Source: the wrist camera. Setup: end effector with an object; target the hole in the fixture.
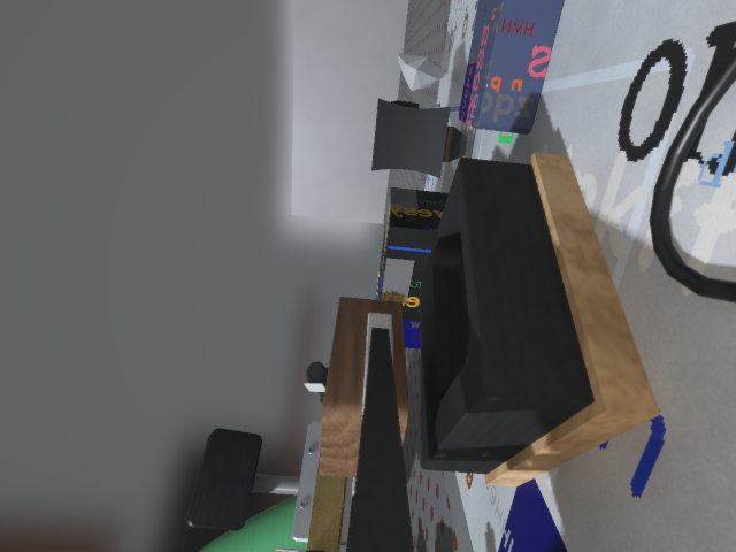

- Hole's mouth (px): [447, 293]
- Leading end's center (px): [398, 382]
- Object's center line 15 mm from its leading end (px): [351, 378]
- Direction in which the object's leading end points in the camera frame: [0.99, 0.09, 0.05]
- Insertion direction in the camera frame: [0.99, 0.09, 0.05]
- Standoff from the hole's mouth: 12 mm
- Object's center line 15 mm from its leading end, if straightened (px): [351, 378]
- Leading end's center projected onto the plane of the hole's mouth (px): [435, 385]
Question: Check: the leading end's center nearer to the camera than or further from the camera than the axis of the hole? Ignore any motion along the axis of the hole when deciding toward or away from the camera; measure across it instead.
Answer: Further
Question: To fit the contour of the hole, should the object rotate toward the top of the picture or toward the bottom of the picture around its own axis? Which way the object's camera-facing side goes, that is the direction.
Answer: Down
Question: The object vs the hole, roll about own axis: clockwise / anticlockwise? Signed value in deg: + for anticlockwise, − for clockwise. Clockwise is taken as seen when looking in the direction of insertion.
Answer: 21.1
